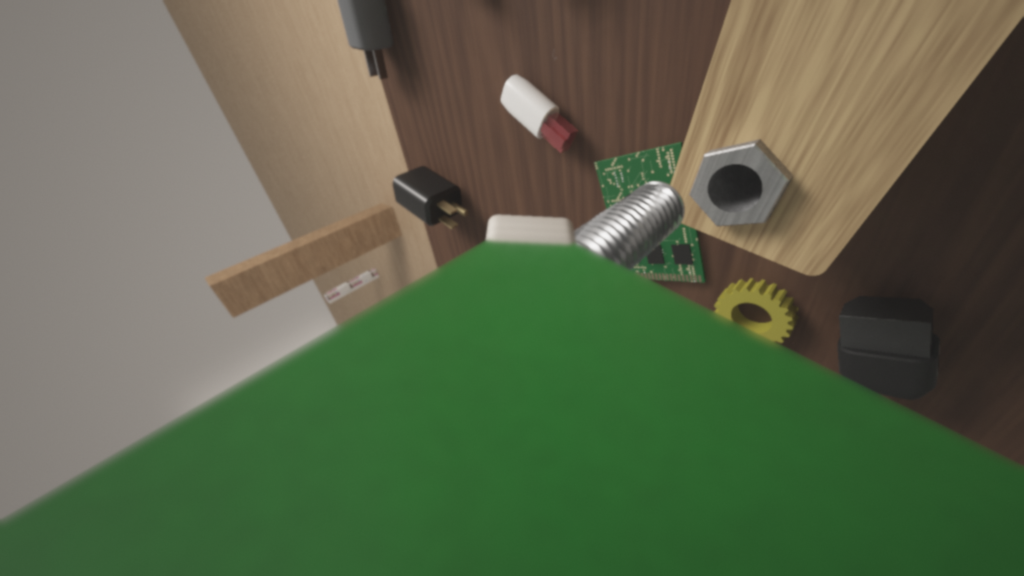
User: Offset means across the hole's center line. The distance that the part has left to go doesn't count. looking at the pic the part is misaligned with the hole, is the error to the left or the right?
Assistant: to the left

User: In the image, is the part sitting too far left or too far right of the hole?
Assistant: Left

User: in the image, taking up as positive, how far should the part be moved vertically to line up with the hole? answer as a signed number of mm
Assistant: -5 mm

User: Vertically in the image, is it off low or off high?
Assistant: High
